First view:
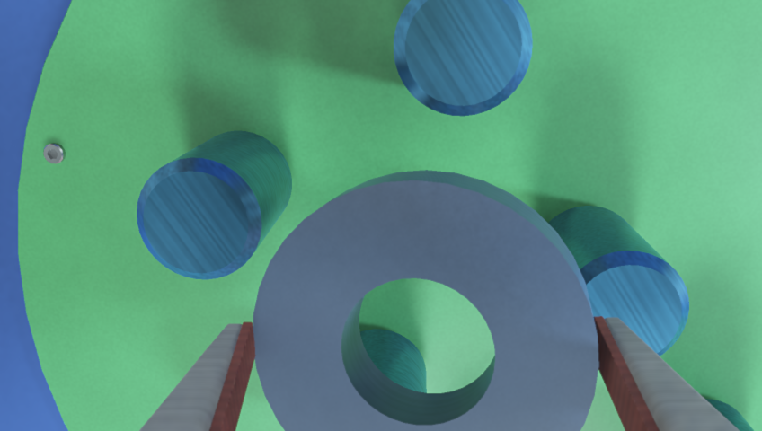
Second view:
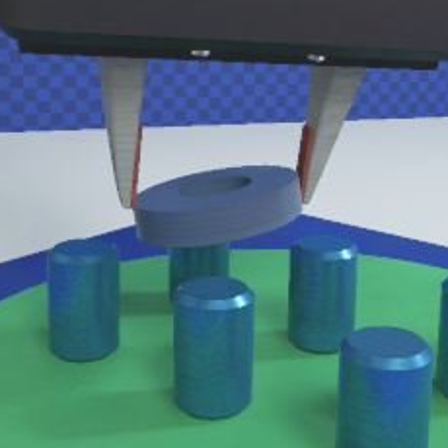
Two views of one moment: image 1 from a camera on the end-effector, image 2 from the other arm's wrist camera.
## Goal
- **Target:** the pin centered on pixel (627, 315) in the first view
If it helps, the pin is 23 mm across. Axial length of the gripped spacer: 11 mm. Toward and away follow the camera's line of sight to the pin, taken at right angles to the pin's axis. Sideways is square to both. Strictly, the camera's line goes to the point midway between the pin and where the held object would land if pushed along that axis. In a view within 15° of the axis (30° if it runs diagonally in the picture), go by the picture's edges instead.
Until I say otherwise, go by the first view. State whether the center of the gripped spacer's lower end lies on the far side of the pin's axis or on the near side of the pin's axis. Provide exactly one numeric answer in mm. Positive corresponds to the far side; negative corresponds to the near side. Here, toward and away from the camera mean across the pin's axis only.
-14
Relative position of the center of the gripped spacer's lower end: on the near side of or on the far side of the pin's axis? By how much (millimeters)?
Near side, 14 mm
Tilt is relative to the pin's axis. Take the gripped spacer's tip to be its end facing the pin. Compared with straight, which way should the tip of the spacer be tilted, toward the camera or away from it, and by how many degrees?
Toward the camera, 7°
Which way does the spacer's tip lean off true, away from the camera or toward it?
Away
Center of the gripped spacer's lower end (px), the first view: (427, 327)
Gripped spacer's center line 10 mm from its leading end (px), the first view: (417, 350)
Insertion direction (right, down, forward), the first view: [0.05, -0.27, 0.96]
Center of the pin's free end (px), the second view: (324, 243)
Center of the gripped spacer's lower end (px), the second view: (220, 220)
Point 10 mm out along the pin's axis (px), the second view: (325, 214)
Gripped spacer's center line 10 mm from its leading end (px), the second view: (215, 190)
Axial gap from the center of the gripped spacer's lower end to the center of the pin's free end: 10 mm
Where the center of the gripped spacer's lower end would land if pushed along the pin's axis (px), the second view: (220, 250)
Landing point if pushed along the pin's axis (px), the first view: (427, 304)
